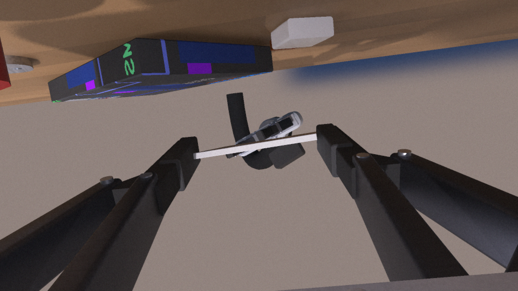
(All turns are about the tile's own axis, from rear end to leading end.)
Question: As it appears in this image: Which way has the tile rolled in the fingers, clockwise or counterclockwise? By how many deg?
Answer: counterclockwise, 4.1 deg
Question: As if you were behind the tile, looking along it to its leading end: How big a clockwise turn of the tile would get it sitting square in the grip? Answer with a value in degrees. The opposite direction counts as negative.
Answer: 4.1
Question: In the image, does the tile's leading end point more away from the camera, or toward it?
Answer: away
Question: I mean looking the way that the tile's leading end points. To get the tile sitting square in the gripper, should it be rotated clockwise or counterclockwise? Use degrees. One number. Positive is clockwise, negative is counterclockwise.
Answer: 4.1
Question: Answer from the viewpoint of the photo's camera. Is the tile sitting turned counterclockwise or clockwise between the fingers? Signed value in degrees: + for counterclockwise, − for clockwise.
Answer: 4.1
